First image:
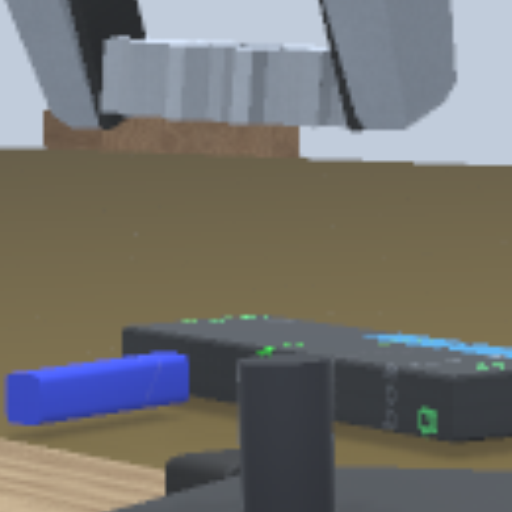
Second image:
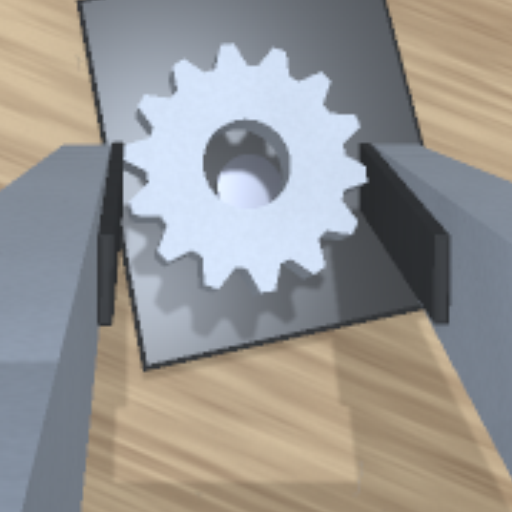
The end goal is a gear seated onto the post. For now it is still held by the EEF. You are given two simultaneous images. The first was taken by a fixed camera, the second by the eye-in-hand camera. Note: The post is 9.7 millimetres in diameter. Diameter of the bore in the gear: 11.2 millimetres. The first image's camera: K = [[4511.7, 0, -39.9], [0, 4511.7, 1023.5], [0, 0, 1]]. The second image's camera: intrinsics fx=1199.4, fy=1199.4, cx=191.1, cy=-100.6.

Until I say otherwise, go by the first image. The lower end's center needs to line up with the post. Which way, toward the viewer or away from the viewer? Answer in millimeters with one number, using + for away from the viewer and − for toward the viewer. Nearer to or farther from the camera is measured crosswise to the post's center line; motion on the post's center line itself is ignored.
-2
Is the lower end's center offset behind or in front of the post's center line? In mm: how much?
Behind, 2 mm
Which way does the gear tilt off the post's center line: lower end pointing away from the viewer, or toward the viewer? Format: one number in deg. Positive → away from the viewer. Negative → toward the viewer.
-1
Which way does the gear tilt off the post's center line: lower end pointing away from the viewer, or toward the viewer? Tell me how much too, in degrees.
Toward, 1 deg
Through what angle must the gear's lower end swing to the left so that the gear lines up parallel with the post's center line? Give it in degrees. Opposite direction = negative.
-5
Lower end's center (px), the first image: [253, 118]
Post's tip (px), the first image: [284, 359]
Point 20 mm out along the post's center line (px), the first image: [278, 161]
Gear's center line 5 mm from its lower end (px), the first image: [256, 68]
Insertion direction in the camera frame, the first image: [0.05, 0.97, 0.24]
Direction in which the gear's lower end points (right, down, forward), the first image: [-0.05, 0.97, 0.23]
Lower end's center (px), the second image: [239, 172]
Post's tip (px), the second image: [249, 187]
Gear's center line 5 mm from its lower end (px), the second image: [244, 166]
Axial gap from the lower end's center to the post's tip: 24 mm
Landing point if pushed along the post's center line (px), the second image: [229, 187]
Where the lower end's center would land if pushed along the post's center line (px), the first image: [260, 358]
